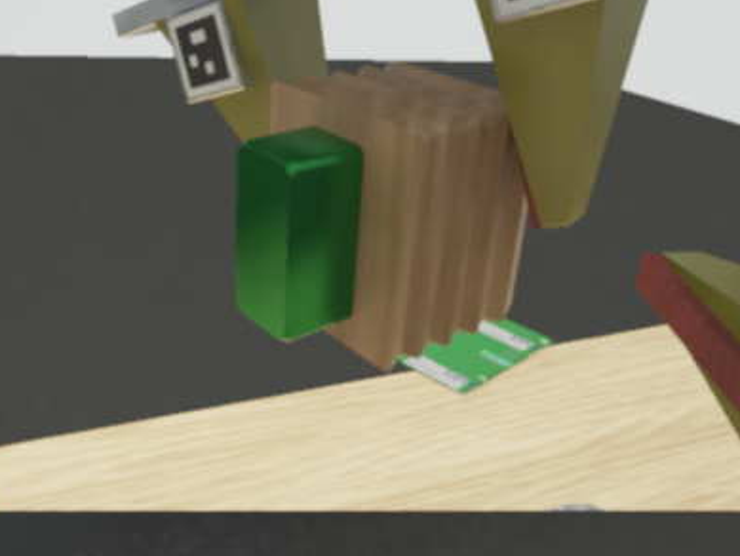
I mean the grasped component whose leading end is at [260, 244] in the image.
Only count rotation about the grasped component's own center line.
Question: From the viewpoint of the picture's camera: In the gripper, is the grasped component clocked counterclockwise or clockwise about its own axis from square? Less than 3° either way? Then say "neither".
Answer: Clockwise
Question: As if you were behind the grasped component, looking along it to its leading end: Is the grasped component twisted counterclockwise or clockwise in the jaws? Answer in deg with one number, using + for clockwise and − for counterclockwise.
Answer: -22
